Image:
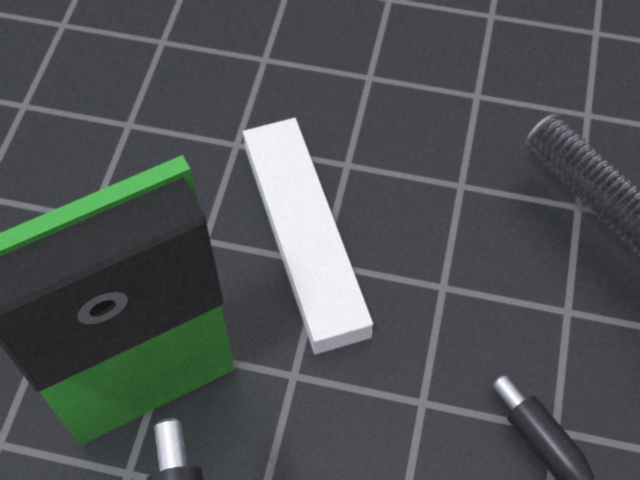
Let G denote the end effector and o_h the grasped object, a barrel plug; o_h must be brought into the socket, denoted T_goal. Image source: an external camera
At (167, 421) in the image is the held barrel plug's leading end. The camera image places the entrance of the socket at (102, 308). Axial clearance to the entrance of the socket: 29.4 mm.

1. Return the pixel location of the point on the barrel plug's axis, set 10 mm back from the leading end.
(173, 469)

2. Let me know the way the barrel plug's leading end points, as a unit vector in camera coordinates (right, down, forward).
[-0.19, -0.89, 0.40]

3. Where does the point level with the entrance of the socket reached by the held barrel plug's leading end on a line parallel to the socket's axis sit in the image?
(113, 307)

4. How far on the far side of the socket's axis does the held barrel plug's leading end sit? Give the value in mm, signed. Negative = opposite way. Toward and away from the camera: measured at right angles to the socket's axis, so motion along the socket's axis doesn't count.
+1.8

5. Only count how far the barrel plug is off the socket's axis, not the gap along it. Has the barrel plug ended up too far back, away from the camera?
Yes

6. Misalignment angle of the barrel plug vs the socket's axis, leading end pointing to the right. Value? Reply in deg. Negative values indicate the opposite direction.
+17

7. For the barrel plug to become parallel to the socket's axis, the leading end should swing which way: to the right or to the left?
Left
